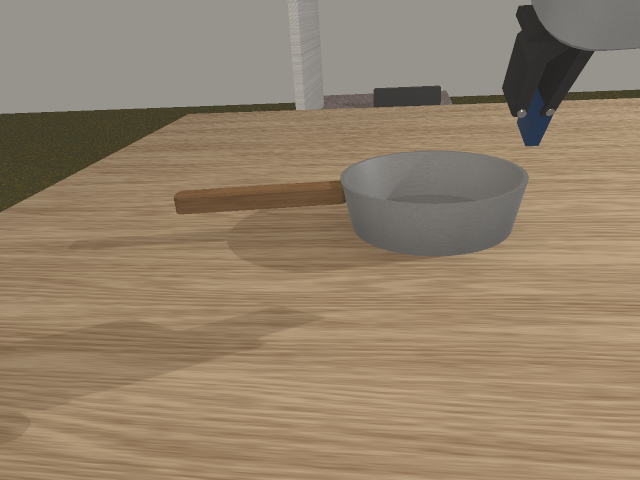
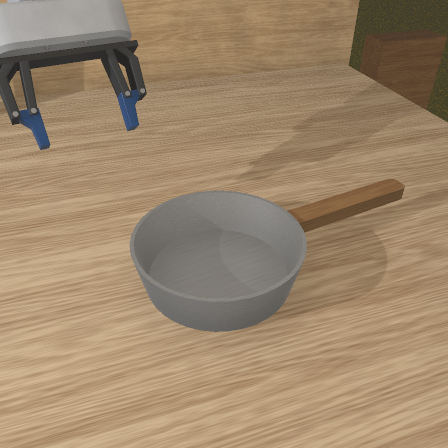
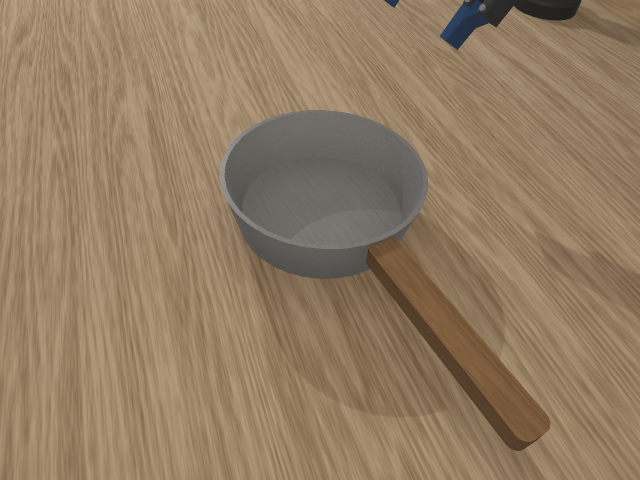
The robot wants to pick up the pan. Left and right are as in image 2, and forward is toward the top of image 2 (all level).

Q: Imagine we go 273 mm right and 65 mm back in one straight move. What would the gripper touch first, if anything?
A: Nothing
